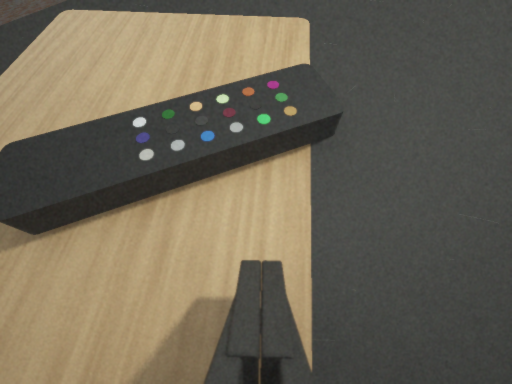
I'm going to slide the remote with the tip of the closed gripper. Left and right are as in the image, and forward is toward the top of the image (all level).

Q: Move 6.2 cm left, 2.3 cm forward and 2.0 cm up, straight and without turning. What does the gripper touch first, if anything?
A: Nothing

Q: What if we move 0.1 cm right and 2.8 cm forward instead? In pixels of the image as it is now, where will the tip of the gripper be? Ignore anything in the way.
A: (262, 221)
